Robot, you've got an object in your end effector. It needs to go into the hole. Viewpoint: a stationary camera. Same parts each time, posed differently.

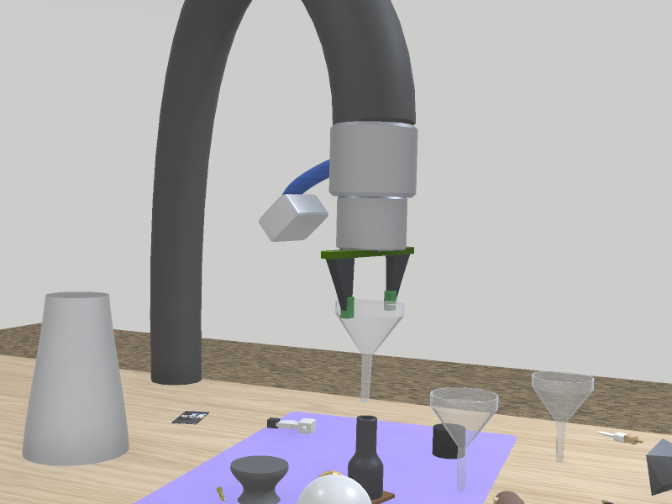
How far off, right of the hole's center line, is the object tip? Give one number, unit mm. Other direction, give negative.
-2.1

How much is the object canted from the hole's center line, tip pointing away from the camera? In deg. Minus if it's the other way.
-3
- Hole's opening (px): (366, 417)
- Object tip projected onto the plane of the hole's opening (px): (364, 416)

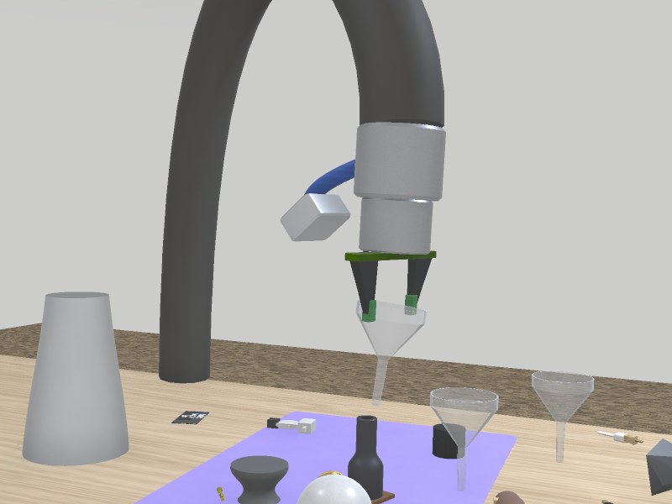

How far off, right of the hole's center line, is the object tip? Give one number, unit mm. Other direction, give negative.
+6.7

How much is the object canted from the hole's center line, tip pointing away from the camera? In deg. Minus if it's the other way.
-2
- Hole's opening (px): (366, 417)
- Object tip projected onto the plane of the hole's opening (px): (375, 418)

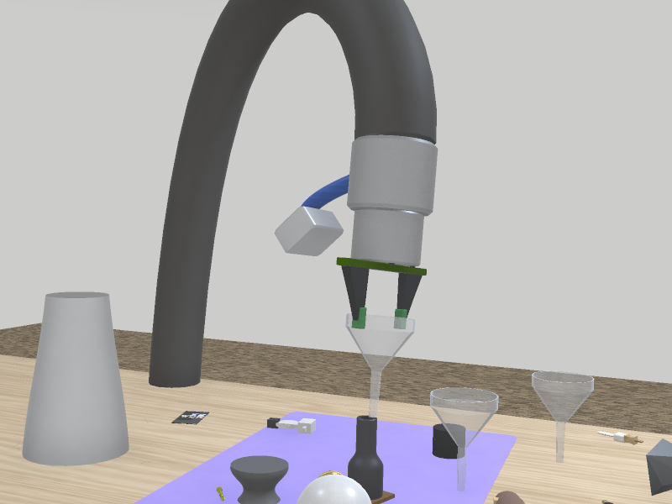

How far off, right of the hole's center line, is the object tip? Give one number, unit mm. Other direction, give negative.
+4.7

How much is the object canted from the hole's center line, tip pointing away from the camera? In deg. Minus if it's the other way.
-6
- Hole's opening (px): (366, 417)
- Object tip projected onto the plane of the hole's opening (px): (372, 417)

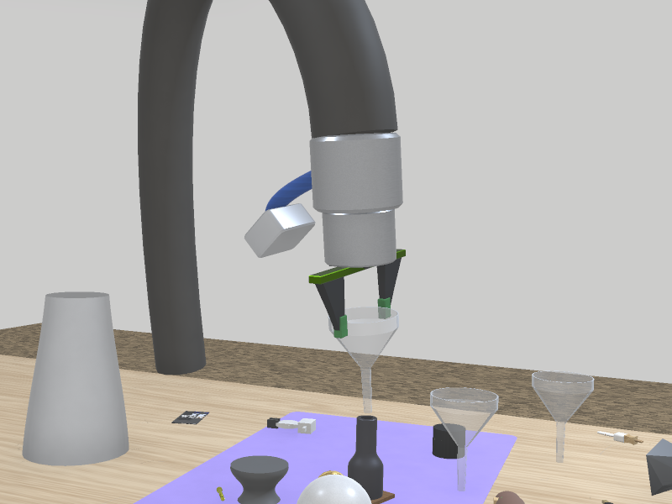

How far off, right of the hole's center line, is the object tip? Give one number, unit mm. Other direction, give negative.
+0.8

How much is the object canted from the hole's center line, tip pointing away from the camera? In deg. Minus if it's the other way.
+6
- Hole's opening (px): (366, 417)
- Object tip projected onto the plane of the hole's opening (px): (367, 416)

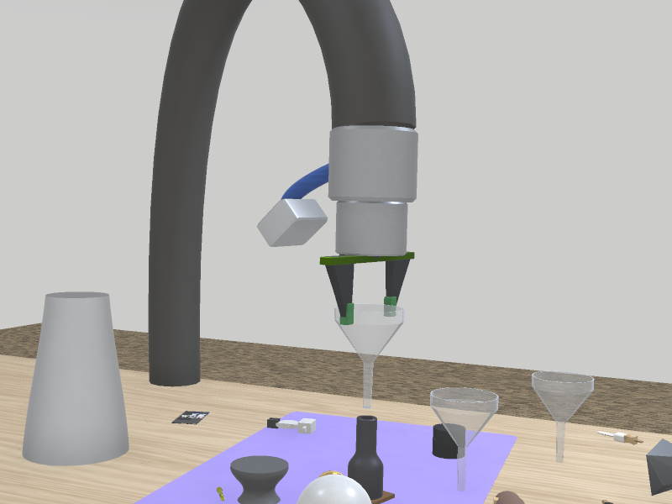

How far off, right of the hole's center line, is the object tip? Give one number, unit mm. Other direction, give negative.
0.0

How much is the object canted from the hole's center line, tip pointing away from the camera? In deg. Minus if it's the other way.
0
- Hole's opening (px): (366, 417)
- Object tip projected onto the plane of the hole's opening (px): (366, 417)

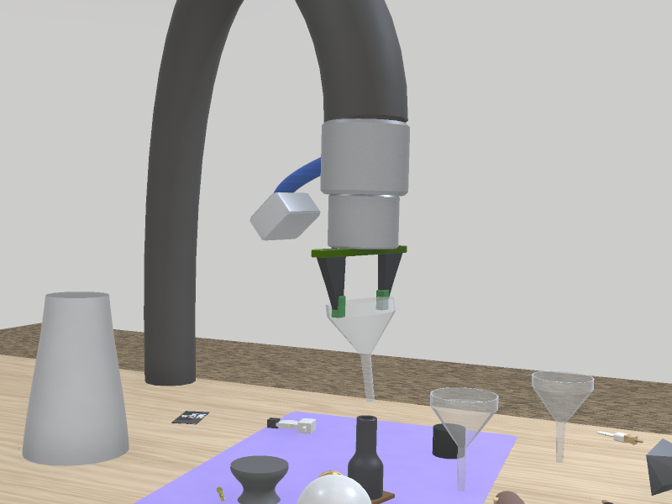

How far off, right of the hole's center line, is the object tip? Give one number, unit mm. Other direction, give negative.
+2.5

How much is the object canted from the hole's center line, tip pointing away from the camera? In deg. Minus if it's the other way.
-2
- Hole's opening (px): (366, 417)
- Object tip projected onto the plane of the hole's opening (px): (369, 417)

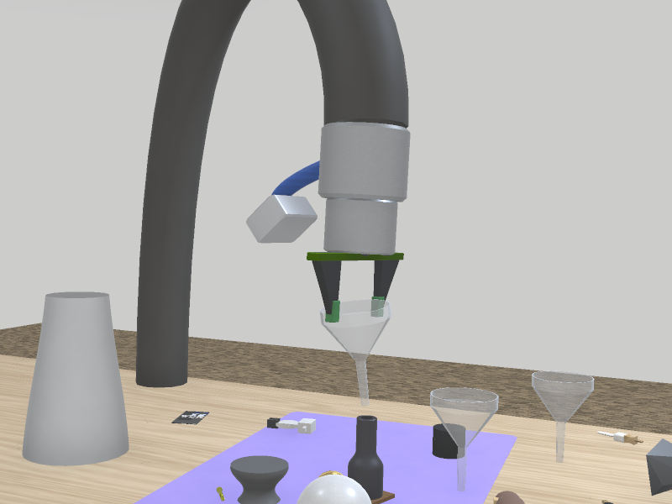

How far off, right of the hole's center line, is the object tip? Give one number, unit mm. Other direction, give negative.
-1.6

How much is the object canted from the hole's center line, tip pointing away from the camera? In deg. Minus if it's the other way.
+5
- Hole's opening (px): (366, 417)
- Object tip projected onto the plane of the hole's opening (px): (364, 417)

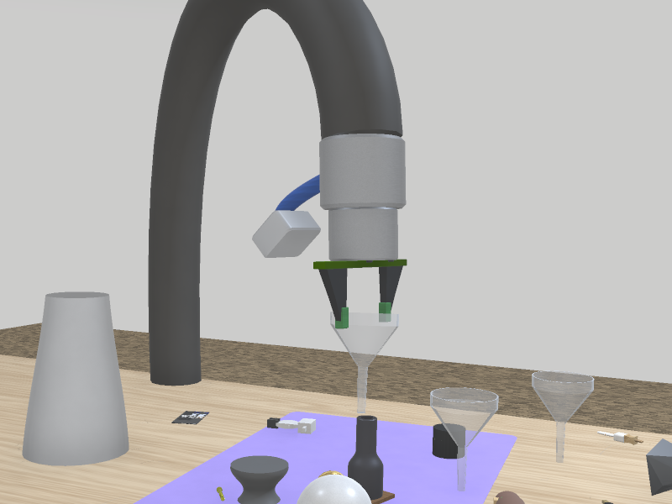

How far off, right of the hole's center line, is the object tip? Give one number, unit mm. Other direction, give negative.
-4.7

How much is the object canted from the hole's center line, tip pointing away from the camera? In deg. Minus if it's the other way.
-7
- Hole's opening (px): (366, 417)
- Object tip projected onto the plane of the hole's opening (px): (361, 416)
